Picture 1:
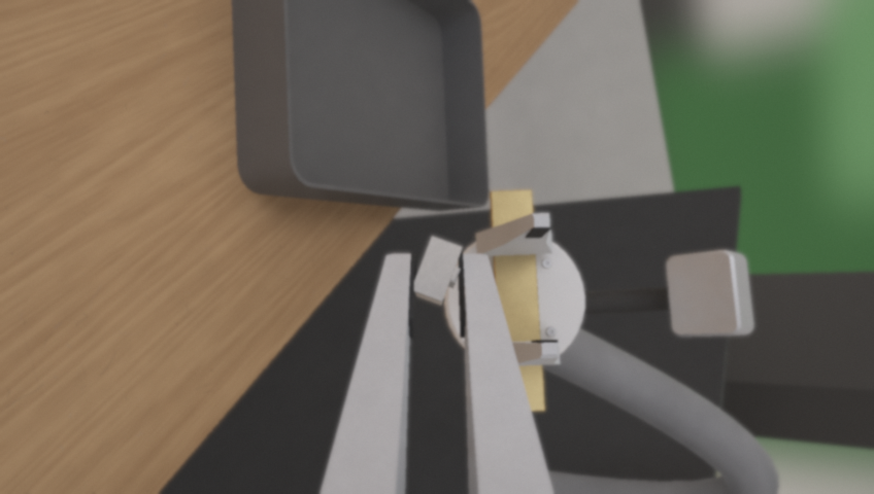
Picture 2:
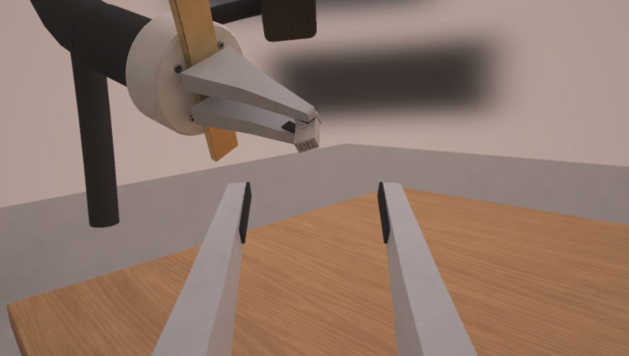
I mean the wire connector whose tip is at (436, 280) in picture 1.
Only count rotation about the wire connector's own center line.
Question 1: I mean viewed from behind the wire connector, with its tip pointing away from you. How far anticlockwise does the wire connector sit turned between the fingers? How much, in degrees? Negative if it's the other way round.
-20

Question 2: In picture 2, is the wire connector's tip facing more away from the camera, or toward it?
Toward

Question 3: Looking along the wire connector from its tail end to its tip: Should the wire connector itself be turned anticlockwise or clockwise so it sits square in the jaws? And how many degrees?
20° anticlockwise
